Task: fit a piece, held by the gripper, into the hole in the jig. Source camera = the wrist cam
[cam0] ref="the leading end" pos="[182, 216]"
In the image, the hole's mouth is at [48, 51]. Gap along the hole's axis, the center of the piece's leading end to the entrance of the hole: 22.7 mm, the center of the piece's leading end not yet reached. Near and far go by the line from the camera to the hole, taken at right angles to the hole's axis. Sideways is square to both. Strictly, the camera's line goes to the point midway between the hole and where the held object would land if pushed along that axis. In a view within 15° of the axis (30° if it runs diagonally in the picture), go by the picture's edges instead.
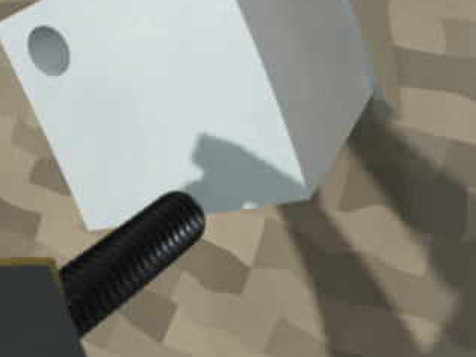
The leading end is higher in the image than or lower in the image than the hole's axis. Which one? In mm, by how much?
lower, 47 mm
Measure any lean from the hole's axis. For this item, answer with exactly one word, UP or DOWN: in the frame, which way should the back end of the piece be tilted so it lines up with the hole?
DOWN
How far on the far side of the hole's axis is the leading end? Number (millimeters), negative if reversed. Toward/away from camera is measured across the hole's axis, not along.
-24
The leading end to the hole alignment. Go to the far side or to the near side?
far side
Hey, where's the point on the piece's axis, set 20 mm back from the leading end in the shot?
[126, 260]
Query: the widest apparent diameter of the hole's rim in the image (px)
54 px
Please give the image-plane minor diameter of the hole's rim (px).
39 px
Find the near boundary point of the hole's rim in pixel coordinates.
[63, 37]
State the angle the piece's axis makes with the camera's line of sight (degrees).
39.8°
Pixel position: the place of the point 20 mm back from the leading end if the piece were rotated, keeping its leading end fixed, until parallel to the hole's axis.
[130, 268]
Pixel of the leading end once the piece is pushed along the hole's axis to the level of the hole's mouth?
[227, 168]
